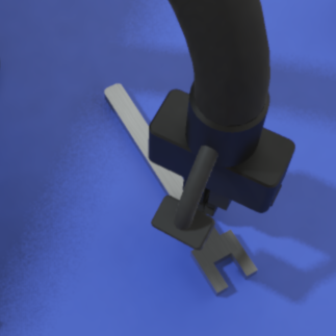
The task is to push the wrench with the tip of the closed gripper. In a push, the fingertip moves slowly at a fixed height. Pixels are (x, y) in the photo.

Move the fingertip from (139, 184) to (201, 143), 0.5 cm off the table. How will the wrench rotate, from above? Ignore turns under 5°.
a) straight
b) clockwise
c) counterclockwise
b
